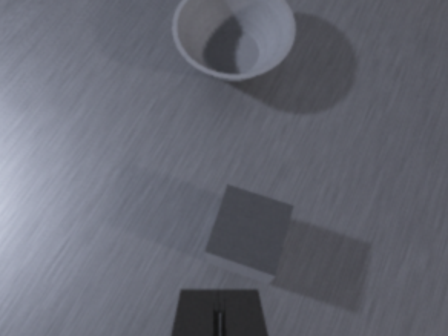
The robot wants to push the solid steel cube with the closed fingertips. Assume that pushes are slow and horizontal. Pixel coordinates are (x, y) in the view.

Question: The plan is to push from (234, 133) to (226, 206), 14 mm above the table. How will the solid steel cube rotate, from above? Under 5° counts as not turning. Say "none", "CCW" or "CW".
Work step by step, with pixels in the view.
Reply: In the view, it goes mostly down.
The center of mass is at (248, 235).
The push's line passes left of the center of mass.
Pushing down, left of the center of mass, turns it counterclockwise.
Answer: CCW
